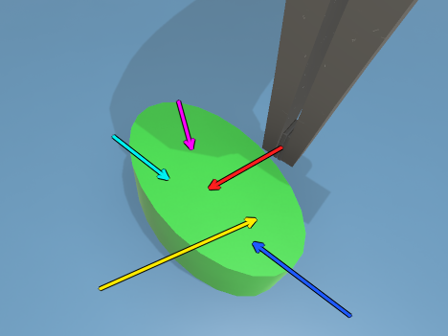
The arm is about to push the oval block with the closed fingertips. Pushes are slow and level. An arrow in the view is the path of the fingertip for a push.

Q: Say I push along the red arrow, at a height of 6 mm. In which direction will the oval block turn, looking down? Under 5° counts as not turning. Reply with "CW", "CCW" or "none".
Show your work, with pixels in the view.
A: The push goes from (281, 147) to (210, 187).
In the view, it goes mostly left.
The center of mass is at (206, 194). Projected to the push's height, it's at (204, 205).
The push's line passes above the center of mass.
Pushing left, above the center of mass, turns it counterclockwise.
Answer: CCW
